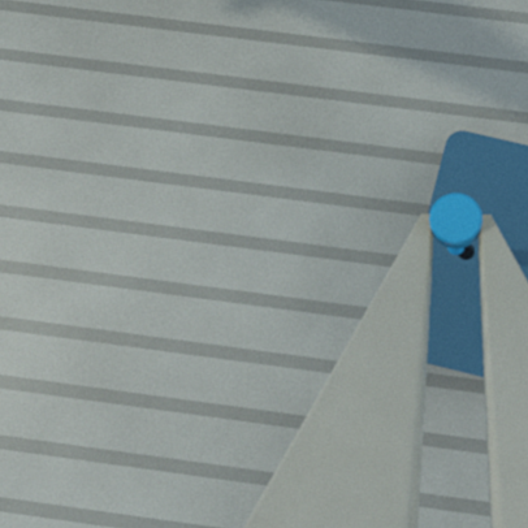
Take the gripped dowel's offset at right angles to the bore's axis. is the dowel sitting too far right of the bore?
no

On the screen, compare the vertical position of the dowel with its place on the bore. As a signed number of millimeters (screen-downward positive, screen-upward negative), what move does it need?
-1 mm

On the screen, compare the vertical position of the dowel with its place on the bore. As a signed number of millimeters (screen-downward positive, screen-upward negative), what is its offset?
+1 mm
